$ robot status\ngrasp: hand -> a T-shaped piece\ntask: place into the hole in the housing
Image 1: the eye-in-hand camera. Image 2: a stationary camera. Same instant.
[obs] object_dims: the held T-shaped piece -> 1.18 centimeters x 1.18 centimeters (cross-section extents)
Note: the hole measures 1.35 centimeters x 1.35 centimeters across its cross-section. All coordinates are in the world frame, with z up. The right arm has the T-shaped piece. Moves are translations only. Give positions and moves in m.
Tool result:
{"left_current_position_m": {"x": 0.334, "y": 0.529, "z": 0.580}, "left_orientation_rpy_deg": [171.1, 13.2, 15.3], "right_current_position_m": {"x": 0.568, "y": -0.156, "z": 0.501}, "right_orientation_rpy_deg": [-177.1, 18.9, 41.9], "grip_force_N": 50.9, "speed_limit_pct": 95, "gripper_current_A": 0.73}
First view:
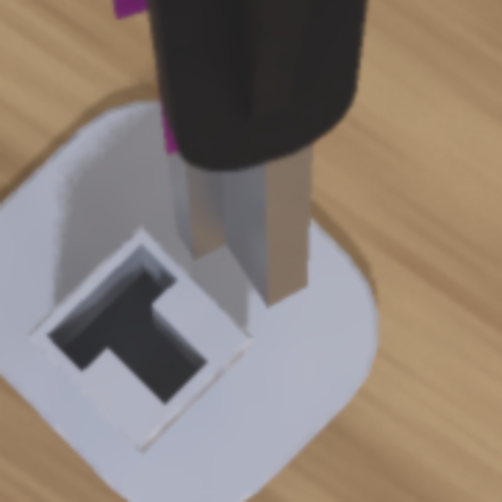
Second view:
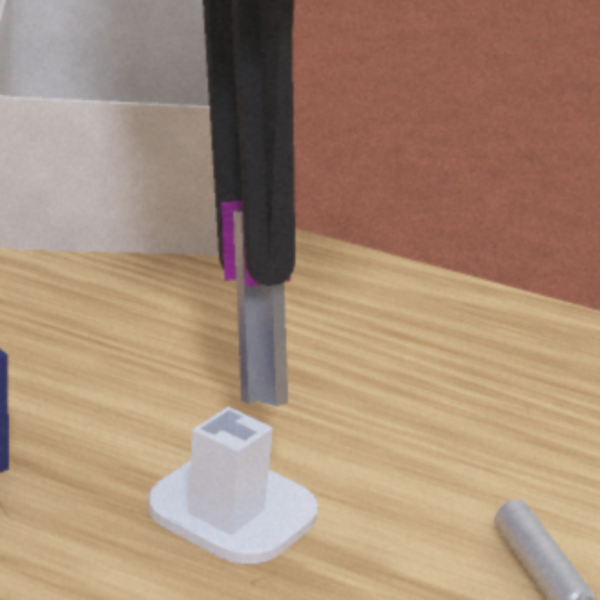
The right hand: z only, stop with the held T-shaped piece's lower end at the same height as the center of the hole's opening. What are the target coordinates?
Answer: {"x": 0.568, "y": -0.156, "z": 0.498}
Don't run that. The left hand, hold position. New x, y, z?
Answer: {"x": 0.334, "y": 0.529, "z": 0.580}
